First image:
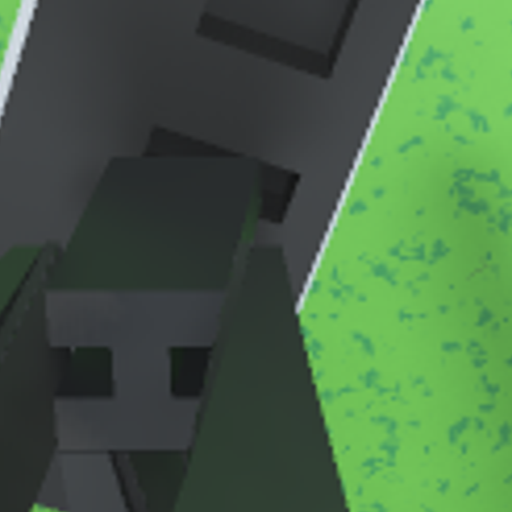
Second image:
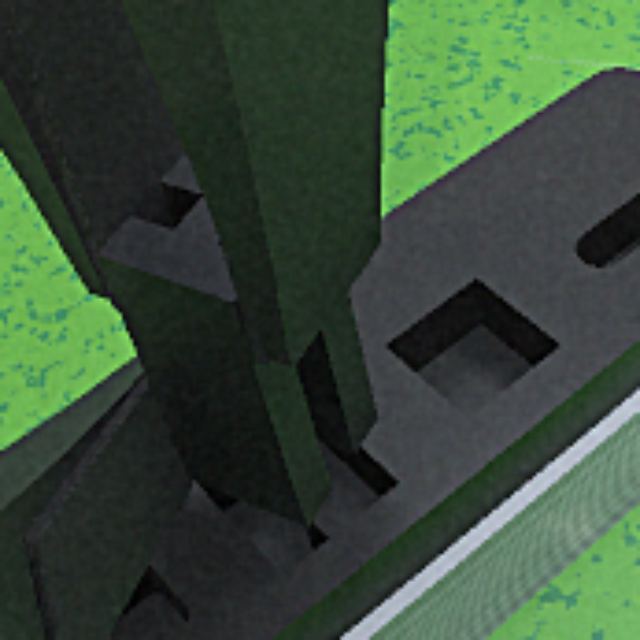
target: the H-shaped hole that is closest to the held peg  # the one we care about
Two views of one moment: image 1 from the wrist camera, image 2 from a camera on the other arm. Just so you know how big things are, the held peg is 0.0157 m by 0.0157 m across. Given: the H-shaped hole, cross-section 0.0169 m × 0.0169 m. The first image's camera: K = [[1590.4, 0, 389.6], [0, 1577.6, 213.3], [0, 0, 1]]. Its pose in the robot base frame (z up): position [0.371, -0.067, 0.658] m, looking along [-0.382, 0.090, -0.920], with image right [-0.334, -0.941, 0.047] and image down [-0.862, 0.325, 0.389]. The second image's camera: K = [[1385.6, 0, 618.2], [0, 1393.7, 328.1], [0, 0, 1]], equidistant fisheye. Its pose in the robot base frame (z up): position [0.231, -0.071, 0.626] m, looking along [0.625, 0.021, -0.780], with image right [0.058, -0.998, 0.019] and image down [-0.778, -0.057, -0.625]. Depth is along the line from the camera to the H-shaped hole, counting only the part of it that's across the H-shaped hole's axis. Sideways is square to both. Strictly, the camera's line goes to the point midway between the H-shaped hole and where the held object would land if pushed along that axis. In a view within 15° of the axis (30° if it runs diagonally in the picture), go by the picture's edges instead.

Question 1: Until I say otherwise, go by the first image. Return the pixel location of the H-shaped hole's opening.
[203, 216]
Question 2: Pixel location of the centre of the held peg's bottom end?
[189, 224]
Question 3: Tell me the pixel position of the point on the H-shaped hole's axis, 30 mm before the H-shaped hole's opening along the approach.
[183, 341]
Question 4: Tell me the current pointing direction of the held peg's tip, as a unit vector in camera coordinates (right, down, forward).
[0.00, -0.36, 0.93]
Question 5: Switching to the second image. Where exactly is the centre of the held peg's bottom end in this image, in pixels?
[283, 448]
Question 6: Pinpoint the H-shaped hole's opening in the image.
[295, 481]
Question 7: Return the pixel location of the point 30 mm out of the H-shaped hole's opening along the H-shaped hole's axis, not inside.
[243, 310]
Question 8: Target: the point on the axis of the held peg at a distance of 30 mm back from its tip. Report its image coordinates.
[222, 257]
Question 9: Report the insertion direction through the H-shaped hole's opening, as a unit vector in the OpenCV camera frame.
[-0.02, 0.63, 0.78]
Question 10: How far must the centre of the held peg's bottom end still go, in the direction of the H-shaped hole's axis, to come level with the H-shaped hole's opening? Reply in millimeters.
5 mm
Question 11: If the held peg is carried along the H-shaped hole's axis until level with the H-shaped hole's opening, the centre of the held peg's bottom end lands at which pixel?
[290, 471]
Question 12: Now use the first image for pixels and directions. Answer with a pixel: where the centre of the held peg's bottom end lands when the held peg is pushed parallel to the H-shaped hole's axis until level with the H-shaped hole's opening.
[192, 208]
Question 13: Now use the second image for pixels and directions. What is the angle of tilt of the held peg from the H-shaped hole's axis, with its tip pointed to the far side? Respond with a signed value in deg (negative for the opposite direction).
-3
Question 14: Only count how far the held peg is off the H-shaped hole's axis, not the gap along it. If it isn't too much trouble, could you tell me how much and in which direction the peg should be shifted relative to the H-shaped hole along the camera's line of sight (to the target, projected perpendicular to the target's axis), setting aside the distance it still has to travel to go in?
2 mm toward the camera
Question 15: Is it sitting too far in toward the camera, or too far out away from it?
Too far out away from it
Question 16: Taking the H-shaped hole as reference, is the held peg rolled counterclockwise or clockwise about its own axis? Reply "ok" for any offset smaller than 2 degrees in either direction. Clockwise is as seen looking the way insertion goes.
Counterclockwise
